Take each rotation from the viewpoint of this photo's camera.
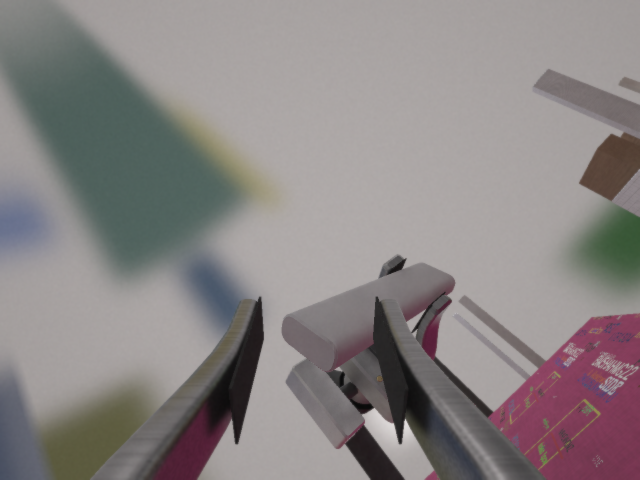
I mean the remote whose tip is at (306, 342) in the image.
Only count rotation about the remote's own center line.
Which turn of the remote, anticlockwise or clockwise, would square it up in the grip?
Clockwise
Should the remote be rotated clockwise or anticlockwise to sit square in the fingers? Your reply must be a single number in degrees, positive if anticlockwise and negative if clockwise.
-16
